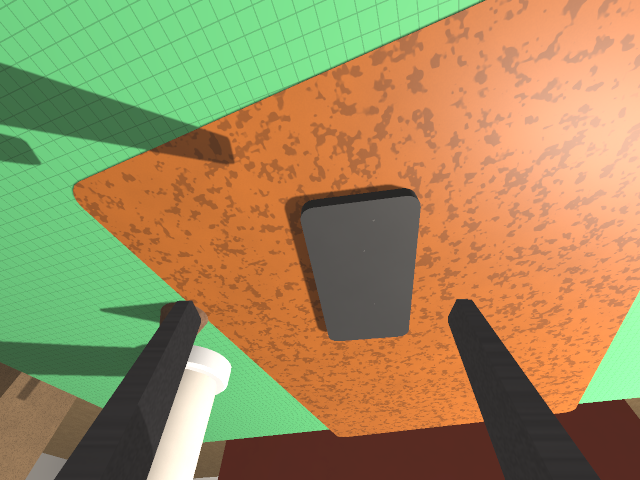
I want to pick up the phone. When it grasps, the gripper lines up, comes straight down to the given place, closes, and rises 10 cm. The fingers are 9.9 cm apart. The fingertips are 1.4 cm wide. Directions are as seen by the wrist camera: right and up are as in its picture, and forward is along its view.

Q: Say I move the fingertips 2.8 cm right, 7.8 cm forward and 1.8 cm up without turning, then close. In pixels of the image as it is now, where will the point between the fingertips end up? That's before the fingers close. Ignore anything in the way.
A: (364, 253)

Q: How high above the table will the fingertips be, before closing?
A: 1.6 cm

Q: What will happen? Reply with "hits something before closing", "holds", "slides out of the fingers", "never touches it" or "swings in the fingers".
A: never touches it

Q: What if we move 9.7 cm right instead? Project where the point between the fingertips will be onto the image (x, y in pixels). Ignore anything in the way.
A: (574, 309)

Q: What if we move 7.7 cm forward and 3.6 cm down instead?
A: (322, 334)
